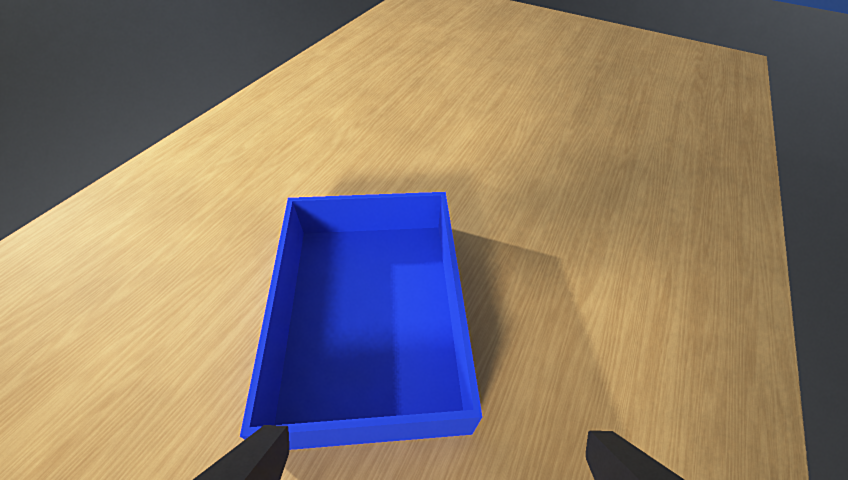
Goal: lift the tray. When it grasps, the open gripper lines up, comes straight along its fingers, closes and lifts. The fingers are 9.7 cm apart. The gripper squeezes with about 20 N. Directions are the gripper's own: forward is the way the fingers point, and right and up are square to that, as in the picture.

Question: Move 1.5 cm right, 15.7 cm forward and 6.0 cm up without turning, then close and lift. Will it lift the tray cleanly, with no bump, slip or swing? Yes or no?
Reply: No

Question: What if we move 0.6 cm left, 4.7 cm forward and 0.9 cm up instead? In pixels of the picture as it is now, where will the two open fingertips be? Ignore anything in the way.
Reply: [310, 344] and [529, 348]
